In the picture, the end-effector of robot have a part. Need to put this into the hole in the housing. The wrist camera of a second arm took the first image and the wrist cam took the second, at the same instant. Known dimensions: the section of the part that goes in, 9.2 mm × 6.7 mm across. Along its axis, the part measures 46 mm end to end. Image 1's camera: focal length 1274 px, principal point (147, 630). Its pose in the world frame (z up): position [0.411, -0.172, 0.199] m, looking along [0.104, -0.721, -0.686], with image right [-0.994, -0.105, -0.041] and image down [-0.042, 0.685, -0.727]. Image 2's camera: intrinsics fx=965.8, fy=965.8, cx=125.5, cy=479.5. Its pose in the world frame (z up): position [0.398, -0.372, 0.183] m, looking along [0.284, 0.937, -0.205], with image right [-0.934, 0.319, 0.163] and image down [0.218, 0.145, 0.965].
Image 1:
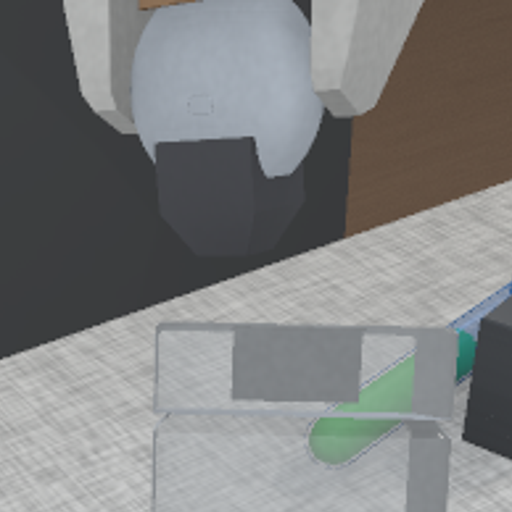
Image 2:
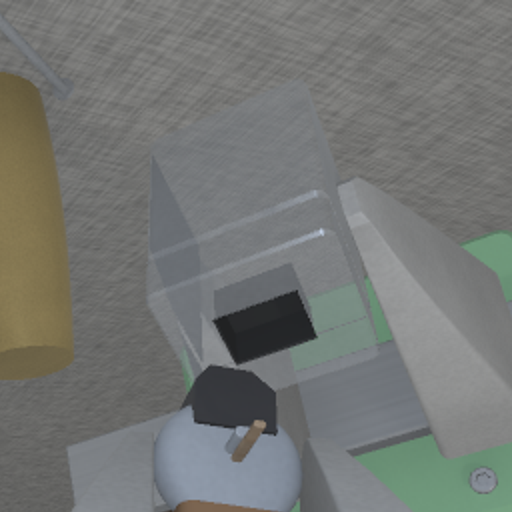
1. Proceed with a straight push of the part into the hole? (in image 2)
No. Swing the part's rear end 2° to the right and 13° nearer to the camera, pivoting on its tip. Roll it 40° anticlockwise, as seen from its rear end. Move the part 4.9 mm to the right and 1.5 mm nearer to the camera. Then slide it straight in.

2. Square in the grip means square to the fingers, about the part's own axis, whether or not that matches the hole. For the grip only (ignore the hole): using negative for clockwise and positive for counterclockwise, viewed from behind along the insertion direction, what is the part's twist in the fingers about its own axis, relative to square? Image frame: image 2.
-12°

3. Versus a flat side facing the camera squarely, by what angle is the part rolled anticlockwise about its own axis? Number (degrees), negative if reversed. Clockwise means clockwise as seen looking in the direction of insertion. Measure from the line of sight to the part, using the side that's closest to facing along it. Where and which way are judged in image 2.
-19

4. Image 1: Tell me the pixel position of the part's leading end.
(234, 252)

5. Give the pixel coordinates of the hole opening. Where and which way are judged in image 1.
(296, 329)

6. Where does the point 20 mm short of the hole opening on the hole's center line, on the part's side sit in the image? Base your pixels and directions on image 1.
(307, 65)

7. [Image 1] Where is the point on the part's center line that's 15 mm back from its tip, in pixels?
(221, 47)

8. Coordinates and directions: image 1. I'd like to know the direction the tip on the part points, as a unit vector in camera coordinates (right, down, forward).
[0.09, 0.92, 0.39]

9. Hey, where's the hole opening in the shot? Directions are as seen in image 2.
(265, 329)

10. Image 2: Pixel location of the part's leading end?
(226, 376)

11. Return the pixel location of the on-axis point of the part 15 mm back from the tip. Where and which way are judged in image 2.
(227, 492)

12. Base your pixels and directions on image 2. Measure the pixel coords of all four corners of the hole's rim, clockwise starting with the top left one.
(214, 320), (295, 292), (315, 337), (237, 363)

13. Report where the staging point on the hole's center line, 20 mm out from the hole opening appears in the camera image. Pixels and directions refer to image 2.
(278, 453)

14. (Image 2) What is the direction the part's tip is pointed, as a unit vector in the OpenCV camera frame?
[0.04, -0.88, 0.48]

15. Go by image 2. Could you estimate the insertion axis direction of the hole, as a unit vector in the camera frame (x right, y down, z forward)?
[0.03, -0.74, 0.67]

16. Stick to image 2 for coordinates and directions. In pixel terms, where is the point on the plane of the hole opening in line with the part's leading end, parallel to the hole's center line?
(224, 343)

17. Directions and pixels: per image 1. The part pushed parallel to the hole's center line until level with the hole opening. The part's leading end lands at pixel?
(232, 327)
